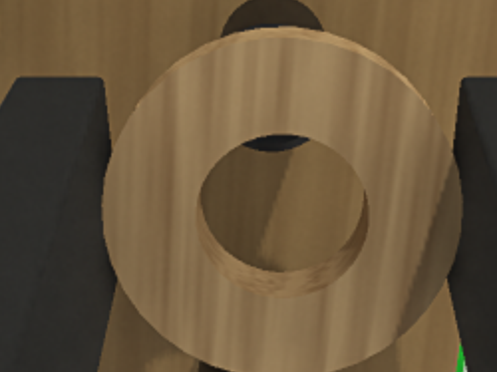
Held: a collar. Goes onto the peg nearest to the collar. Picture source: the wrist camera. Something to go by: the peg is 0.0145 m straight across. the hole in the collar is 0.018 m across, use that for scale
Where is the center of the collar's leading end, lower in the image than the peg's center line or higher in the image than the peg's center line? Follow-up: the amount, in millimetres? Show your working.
Leading end at (282, 196), peg at (271, 91)
Gap along the axis ≈ 3.2 mm
Pushed straight on, it lands at (282, 187)
Its miss has a component of 96.5 px down in the image
Scale that way ≈ 8.69 px/mm
Offset = 96.5 / 8.69 = 11.1 mm
Answer: 11.1 mm lower
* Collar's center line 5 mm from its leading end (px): (282, 211)
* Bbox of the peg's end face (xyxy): [216, 36, 326, 144]
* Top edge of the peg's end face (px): (271, 36)
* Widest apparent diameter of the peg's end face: 110 px
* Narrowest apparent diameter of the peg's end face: 107 px
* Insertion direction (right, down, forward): [0.00, -0.34, 0.94]
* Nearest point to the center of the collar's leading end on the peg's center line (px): (271, 97)
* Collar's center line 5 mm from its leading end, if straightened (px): (282, 211)
